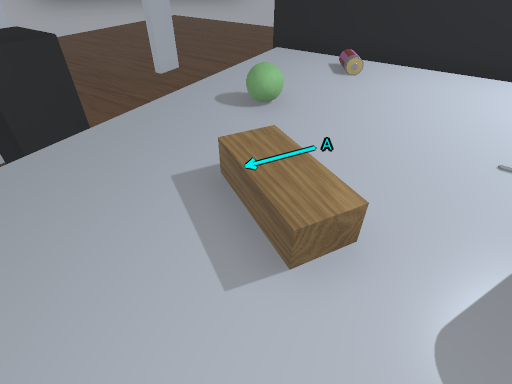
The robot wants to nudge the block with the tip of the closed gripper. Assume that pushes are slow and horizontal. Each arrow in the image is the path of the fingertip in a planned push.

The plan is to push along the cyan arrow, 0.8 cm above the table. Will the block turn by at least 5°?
Yes.
